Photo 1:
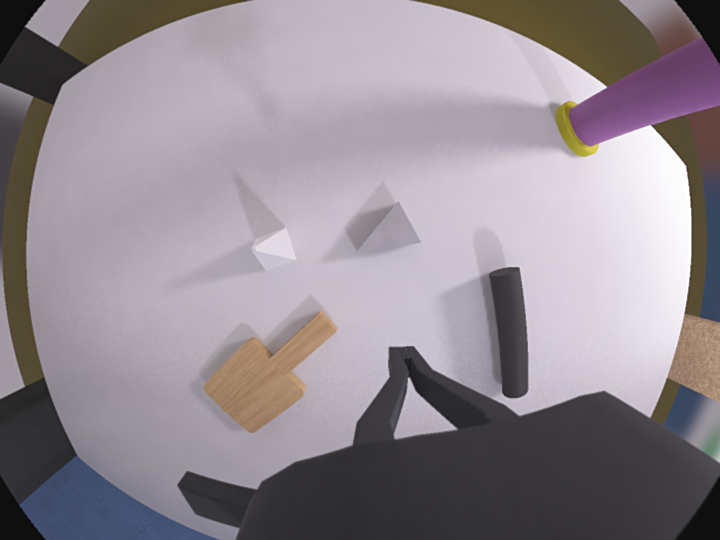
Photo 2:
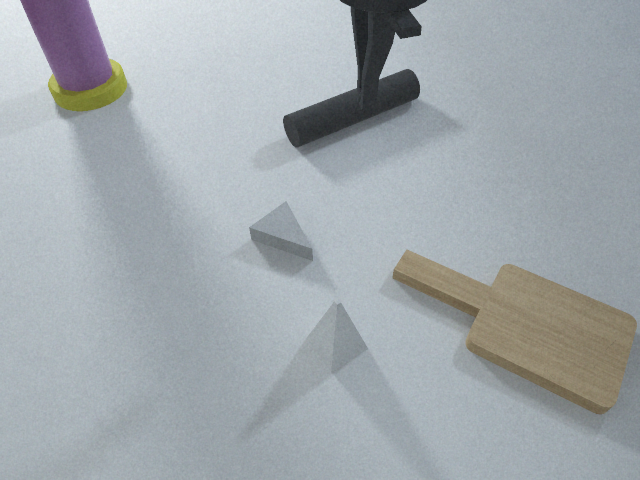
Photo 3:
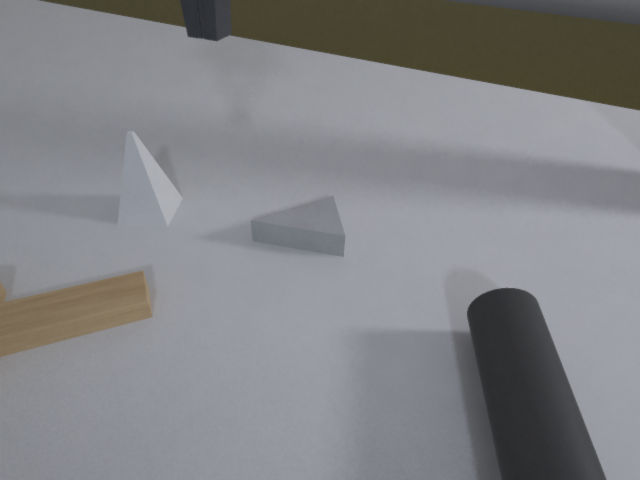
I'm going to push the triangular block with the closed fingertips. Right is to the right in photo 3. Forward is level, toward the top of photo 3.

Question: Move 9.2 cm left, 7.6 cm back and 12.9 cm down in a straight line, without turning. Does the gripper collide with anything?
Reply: No.
